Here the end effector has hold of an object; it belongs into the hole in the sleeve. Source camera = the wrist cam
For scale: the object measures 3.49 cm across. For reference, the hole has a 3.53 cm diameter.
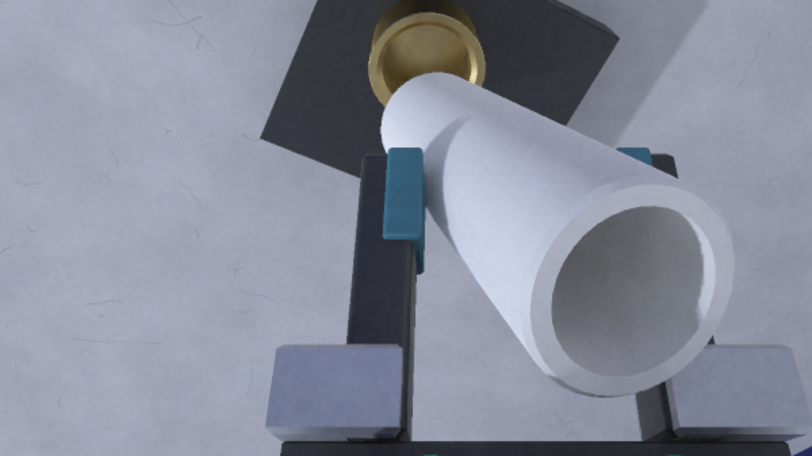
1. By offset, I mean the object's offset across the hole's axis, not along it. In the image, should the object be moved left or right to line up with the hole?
Left
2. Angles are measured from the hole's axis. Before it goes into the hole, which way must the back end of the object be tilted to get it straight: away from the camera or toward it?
The back end must be tilted 11° away from the camera.
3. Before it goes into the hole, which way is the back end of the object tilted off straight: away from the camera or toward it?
The back end is tilted 11° toward the camera.
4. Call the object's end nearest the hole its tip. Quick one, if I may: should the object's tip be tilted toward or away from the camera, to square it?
Toward
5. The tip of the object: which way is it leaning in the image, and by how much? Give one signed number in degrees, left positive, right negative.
13°
